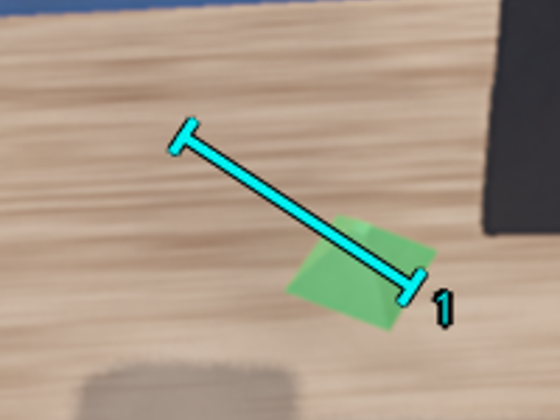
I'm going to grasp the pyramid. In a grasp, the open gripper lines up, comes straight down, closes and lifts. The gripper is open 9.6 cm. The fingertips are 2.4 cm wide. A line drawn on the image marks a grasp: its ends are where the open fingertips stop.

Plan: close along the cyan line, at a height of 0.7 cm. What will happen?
It slips out of the fingers as they lift.
